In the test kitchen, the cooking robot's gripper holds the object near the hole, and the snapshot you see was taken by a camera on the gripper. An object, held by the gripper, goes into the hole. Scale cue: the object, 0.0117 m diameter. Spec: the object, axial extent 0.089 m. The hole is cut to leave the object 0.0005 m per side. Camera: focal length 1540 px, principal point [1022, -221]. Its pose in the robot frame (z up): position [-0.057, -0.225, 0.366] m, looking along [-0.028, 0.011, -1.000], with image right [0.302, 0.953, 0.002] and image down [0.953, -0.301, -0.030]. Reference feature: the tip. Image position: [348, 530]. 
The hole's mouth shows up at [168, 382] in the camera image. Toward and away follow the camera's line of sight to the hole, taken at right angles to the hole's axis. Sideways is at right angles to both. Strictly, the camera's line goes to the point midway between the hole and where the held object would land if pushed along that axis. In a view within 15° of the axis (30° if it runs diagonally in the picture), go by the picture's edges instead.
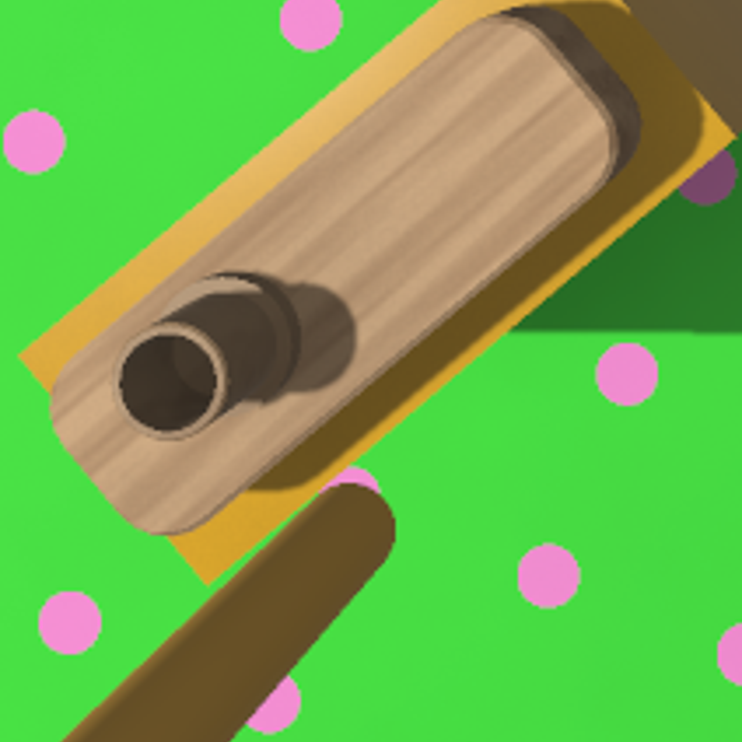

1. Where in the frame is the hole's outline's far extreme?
[130, 413]

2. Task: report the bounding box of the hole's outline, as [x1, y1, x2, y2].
[119, 333, 216, 431]

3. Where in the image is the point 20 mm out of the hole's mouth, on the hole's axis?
[74, 444]

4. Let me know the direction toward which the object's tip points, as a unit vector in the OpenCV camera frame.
[0.00, 0.03, 1.00]

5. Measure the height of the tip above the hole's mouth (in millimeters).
10.7 mm

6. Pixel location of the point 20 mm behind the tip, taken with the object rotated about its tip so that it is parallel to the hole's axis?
[269, 614]

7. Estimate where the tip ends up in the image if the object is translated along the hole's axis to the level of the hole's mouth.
[384, 493]

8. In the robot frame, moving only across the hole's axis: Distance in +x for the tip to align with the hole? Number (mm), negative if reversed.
-22.1

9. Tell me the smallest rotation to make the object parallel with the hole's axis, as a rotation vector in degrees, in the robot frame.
[0, 0, 0]

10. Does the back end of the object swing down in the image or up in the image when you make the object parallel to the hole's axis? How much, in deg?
0°

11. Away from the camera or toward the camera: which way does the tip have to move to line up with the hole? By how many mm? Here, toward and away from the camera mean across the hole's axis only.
away, 12.8 mm

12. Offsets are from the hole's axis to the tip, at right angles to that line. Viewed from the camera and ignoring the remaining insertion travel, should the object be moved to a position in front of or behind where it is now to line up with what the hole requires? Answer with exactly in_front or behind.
behind

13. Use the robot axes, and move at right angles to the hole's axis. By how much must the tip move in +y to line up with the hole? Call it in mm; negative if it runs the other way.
-22.7

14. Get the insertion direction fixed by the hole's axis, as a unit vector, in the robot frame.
[0.00, 0.00, -1.00]
